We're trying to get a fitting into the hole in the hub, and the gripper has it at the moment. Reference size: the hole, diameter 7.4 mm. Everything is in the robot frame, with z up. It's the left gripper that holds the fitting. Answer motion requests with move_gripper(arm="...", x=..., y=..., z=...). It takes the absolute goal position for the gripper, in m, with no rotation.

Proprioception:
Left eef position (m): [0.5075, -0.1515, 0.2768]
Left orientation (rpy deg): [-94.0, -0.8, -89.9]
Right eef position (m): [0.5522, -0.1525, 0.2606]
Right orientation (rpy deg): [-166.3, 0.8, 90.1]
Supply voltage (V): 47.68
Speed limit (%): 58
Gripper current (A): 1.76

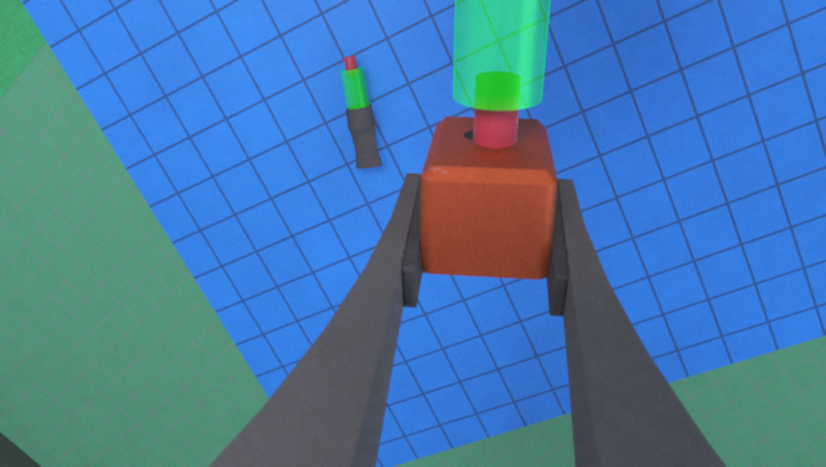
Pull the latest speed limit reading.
58%
